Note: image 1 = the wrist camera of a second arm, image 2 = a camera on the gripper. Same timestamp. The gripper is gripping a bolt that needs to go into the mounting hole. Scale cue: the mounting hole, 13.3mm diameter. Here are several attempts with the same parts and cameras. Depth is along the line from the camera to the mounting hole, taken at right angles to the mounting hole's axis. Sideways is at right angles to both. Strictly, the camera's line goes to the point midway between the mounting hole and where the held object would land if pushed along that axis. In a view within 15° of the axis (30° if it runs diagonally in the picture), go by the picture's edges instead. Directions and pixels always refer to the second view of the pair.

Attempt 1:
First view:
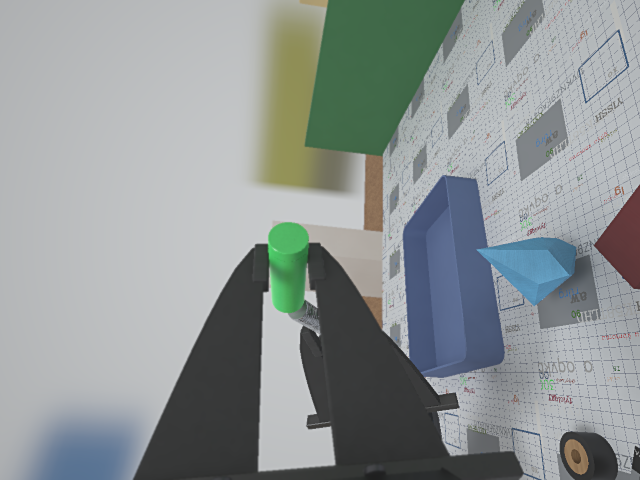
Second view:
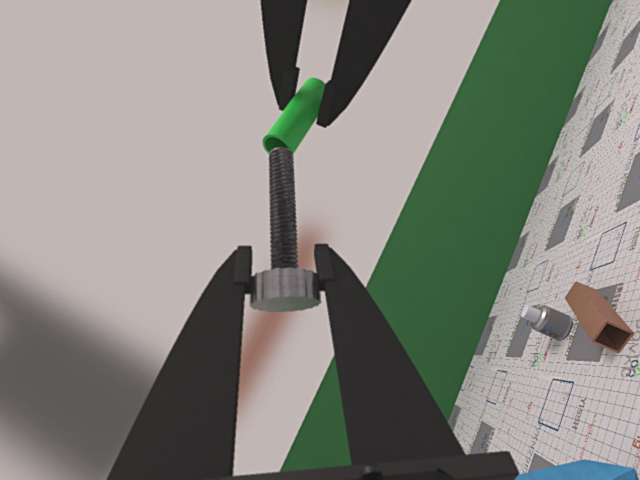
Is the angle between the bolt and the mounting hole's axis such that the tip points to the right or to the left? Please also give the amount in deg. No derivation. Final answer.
Left, 29°
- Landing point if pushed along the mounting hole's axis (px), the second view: [285, 147]
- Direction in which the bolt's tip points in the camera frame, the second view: [-0.06, -0.93, 0.37]
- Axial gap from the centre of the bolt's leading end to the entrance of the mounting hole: 5.2 mm

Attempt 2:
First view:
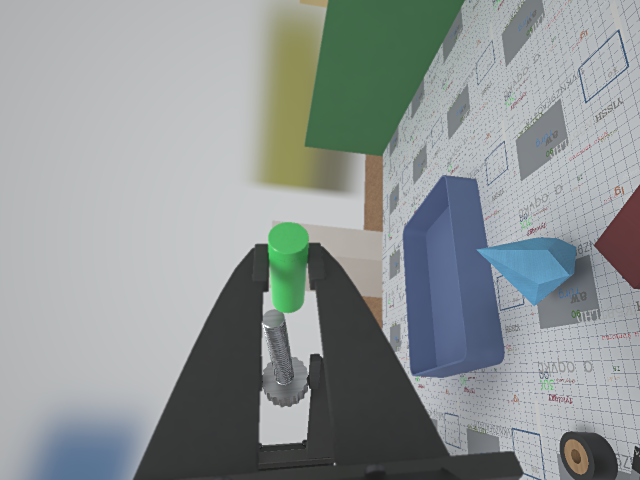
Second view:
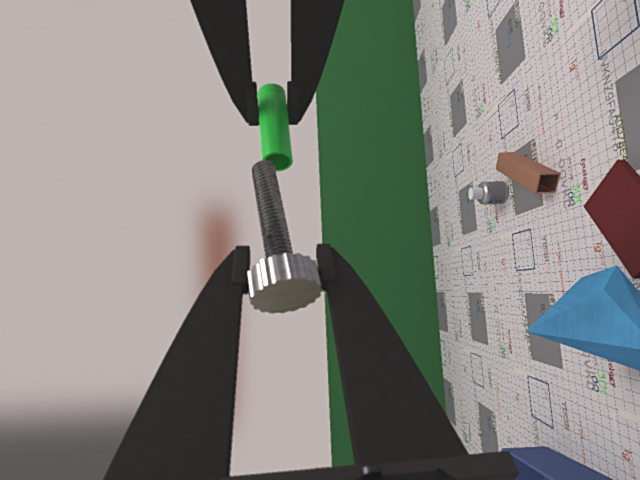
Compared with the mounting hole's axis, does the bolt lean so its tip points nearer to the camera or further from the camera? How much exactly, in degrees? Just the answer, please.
Further, 9°
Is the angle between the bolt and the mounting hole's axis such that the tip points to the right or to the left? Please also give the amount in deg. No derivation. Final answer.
Left, 5°
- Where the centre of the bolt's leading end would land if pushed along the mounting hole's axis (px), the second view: [262, 154]
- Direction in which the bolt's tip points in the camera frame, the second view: [-0.21, -0.80, 0.56]
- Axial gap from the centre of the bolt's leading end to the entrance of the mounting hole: 8.5 mm

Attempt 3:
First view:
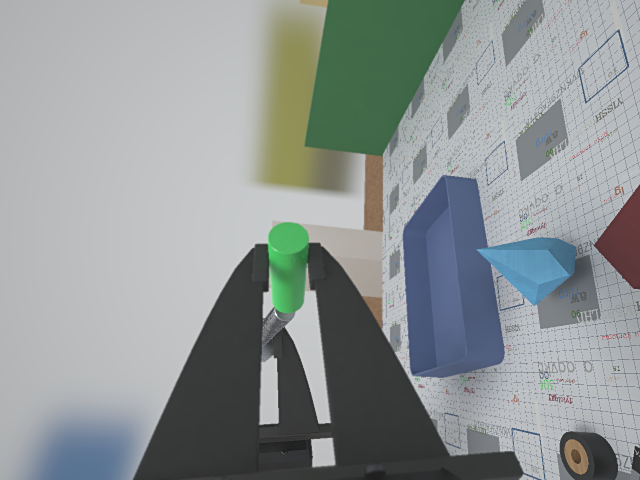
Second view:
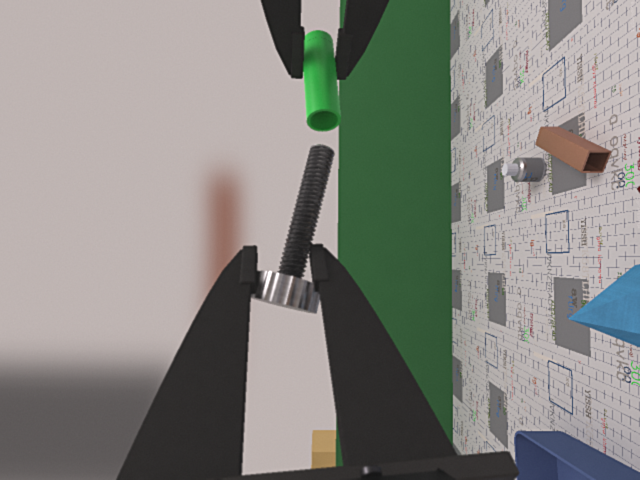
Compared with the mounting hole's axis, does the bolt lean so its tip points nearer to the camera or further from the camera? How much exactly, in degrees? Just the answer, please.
Nearer, 7°
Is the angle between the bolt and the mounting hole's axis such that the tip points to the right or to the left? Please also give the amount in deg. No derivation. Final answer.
Right, 17°
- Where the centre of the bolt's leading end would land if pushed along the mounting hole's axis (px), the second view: [320, 122]
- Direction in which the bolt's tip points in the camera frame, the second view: [0.23, -0.95, 0.23]
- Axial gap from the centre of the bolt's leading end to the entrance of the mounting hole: 15.4 mm

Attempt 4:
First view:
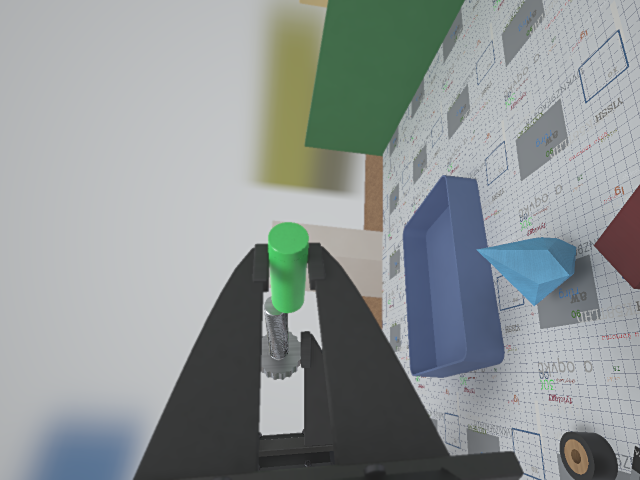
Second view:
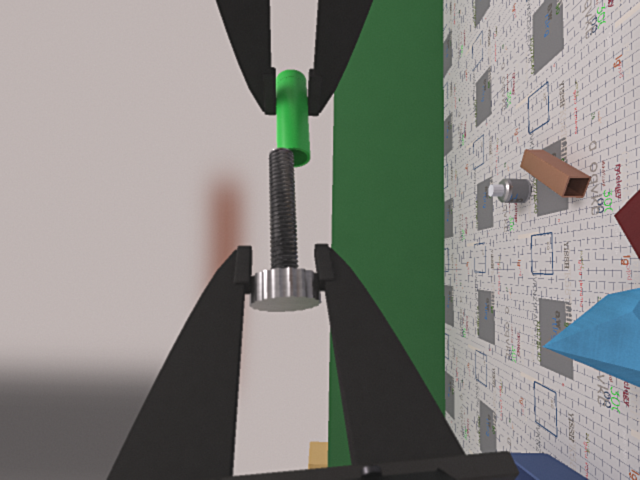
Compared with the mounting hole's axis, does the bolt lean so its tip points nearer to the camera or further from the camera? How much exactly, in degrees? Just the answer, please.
Nearer, 1°
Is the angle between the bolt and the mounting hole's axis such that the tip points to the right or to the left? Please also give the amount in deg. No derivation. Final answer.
Left, 1°
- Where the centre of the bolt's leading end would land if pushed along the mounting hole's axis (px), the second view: [281, 153]
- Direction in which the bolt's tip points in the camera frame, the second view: [-0.06, -0.93, 0.37]
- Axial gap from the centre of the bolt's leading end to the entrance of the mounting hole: 0.3 mm
